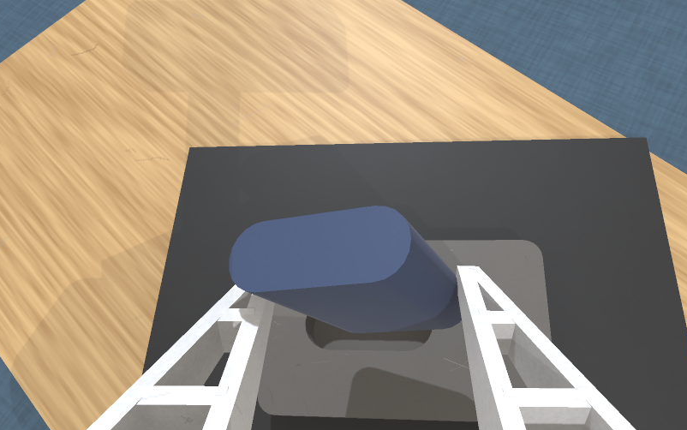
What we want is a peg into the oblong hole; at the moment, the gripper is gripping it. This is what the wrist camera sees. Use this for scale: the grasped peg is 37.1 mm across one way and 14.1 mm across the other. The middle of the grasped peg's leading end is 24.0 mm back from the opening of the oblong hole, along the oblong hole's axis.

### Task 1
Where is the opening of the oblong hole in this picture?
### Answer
(368, 322)
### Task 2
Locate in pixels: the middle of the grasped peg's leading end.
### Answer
(399, 303)
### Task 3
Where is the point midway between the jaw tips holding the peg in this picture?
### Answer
(367, 271)
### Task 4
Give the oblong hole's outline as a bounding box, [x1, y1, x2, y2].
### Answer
[305, 296, 431, 351]
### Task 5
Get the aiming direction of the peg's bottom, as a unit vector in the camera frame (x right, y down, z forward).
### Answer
[0.36, 0.38, 0.85]
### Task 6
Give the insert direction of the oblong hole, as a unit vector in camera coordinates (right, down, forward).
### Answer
[0.09, 0.40, 0.91]
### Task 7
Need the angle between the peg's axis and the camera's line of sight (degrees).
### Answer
23°
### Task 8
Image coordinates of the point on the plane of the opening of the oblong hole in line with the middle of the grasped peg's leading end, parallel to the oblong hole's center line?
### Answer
(403, 321)
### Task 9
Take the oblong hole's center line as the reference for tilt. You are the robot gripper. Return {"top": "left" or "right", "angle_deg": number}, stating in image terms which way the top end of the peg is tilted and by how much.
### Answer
{"top": "left", "angle_deg": 16}
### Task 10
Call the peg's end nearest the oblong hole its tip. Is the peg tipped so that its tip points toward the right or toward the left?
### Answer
Its tip points toward the right.
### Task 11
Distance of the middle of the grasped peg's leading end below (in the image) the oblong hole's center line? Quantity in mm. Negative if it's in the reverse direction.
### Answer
-0.3
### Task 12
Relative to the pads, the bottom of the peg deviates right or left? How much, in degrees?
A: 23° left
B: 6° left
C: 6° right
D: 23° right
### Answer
D
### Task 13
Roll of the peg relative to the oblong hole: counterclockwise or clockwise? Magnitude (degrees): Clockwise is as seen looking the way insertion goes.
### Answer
Counterclockwise, 1°
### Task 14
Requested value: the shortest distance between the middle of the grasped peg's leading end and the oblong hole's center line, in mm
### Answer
10.9 mm
